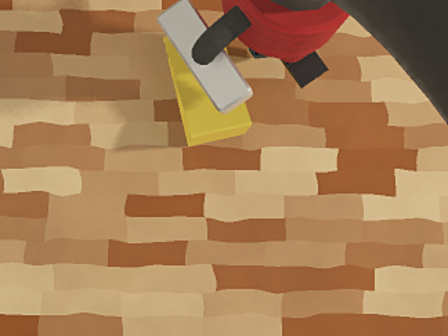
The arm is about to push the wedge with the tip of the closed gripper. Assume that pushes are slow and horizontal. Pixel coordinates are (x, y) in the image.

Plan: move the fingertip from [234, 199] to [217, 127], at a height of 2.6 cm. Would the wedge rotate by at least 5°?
No
